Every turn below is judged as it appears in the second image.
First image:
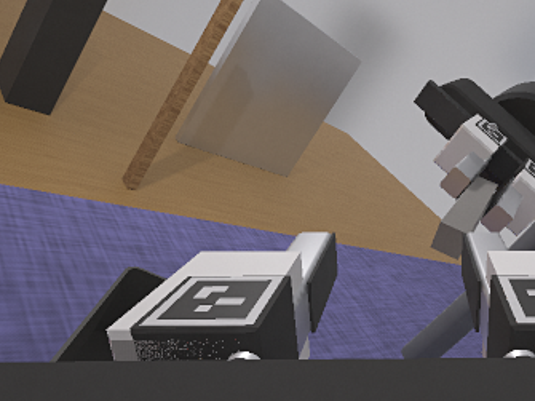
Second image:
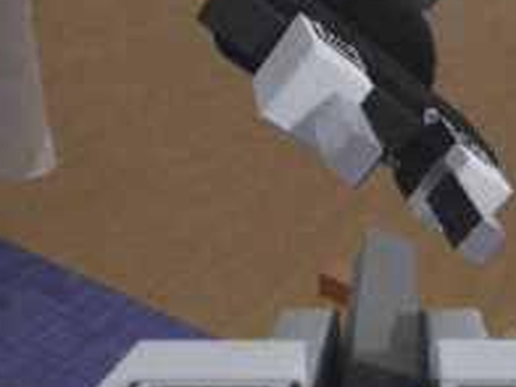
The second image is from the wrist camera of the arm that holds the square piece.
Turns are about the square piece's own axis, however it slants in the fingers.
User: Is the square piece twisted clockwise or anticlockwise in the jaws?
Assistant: clockwise
